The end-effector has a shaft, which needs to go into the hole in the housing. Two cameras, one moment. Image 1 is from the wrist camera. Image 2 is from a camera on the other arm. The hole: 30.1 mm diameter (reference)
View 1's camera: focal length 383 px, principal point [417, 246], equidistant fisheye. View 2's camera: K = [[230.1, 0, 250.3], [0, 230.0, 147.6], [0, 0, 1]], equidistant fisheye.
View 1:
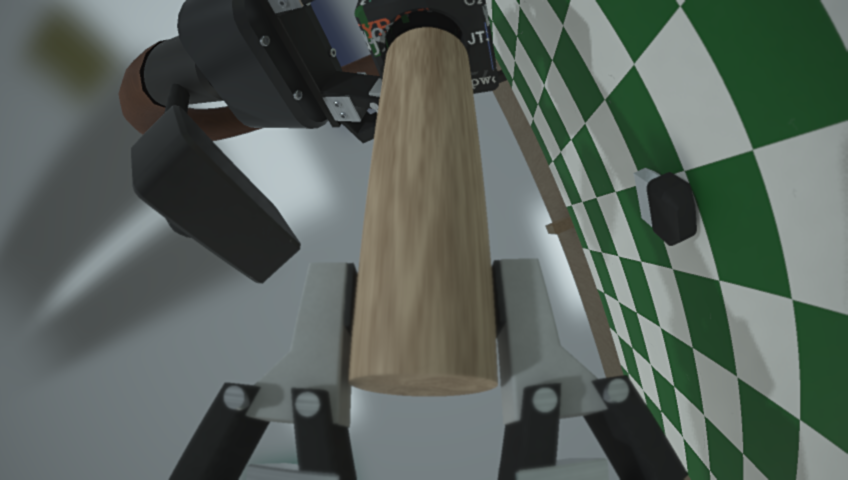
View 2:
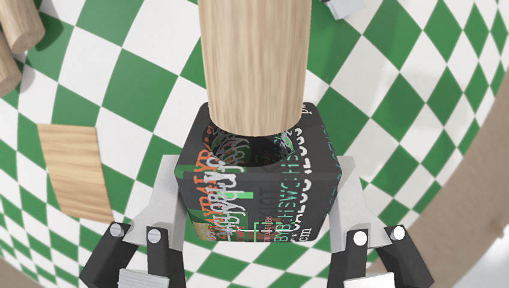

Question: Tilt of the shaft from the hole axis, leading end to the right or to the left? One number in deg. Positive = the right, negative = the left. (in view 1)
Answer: 1.0
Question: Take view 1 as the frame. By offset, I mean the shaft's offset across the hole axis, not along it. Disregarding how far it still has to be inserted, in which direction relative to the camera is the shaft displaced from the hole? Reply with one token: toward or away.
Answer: away
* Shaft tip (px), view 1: [427, 62]
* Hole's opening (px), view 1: [424, 47]
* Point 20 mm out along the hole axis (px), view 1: [425, 76]
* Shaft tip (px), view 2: [255, 108]
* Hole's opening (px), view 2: [251, 132]
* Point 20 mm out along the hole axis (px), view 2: [250, 78]
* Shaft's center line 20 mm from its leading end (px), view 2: [255, 48]
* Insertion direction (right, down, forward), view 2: [0.02, 0.78, 0.63]
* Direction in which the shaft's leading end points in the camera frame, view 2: [0.02, 0.77, 0.64]
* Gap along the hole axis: 9.1 mm
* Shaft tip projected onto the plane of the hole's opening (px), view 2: [255, 132]
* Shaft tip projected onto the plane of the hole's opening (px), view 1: [426, 50]
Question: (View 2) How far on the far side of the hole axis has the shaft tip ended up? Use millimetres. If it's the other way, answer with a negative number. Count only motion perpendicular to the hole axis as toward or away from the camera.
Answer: 0.5
